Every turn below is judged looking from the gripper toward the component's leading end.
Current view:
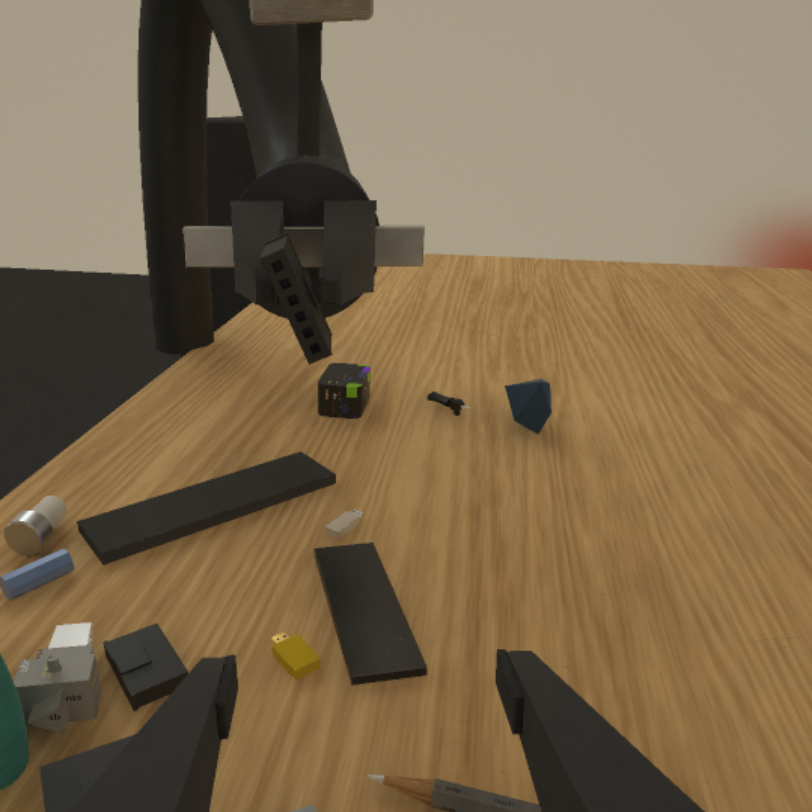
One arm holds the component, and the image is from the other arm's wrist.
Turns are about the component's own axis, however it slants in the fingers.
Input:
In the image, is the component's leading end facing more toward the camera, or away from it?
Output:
Toward
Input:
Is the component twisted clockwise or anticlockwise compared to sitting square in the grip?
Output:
Clockwise
